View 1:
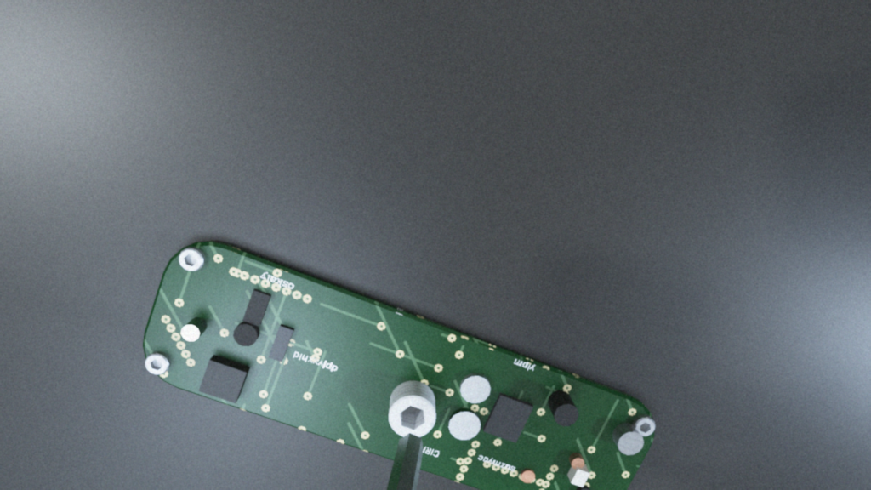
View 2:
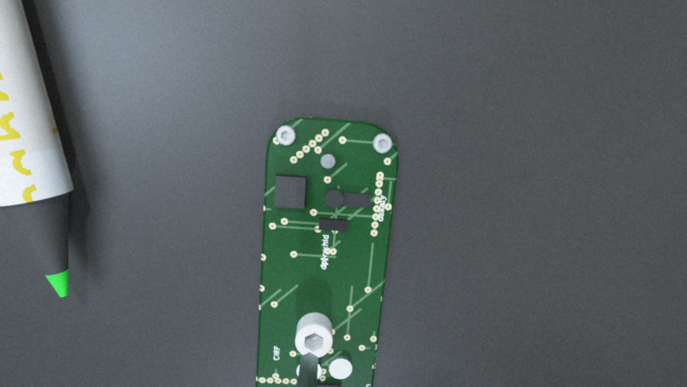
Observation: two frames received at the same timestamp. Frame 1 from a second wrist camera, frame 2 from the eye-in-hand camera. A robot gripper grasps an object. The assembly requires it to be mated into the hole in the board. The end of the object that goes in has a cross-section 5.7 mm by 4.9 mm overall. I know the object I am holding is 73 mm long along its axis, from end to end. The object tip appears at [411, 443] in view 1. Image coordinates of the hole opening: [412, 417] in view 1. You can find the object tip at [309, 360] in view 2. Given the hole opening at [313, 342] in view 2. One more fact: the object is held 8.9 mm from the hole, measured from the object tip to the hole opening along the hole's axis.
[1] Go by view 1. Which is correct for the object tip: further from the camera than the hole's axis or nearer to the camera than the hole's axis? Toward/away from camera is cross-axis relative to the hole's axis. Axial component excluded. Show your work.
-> View 1: tip at [411, 443], hole at [412, 417]
View 2: tip at [309, 360], hole at [313, 342]
Let g be the gap along the axis, d the offset away from view 1's camera, and s the offset to the right in view 1
s ≈ -0.1 mm
In view 1 it looks 5.4 mm out along the axis: 0.51 g + 0.86 d = 5.4
In view 2 it looks -1.0 mm across the axis (right is positive): -0.94 d + 0.34 s = -1.0
Solving: g = 8.9 mm, d = 1.0 mm
Answer: further
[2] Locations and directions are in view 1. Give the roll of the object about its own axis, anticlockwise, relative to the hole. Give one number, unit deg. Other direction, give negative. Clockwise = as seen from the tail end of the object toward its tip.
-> 0
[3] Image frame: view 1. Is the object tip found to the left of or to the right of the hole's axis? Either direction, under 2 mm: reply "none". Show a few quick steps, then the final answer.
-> Tip at [411, 443], hole at [412, 417]
Gap along the axis ≈ 8.9 mm
Pushed straight in, it lands at [411, 422]
Its miss has a component of 0.4 px to the left
Scale that way ≈ 4.27 px/mm
Offset = 0.4 / 4.27 = 0.1 mm
Answer: none
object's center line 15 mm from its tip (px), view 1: [402, 485]
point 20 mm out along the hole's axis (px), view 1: [411, 470]
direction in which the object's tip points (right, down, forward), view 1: [0.06, -0.20, 0.98]
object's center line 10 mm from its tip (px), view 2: [307, 379]
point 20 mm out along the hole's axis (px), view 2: [311, 385]
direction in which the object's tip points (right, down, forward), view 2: [-0.05, -0.13, 0.99]
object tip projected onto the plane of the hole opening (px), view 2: [310, 343]
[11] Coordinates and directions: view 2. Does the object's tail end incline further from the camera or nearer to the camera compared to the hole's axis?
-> nearer
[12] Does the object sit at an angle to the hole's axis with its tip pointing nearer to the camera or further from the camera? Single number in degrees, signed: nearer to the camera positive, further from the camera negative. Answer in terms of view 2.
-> -6
